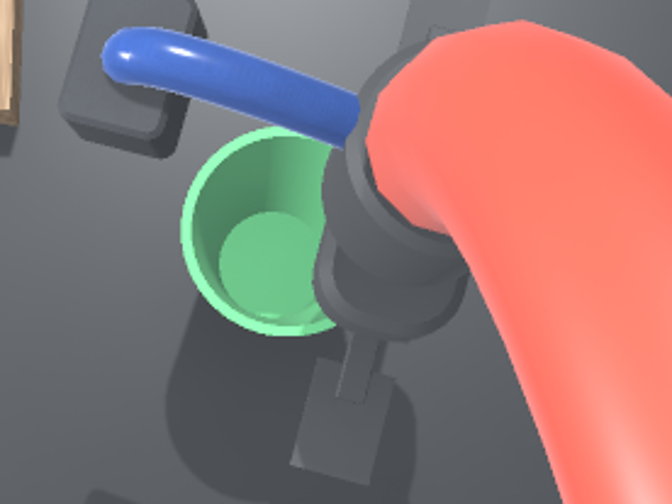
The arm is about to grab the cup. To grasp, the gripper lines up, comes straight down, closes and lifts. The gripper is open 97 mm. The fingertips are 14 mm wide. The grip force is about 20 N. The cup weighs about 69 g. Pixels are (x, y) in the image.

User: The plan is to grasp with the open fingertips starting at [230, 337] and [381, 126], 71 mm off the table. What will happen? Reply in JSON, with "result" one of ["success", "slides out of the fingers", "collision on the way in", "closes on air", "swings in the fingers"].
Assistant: {"result": "success"}
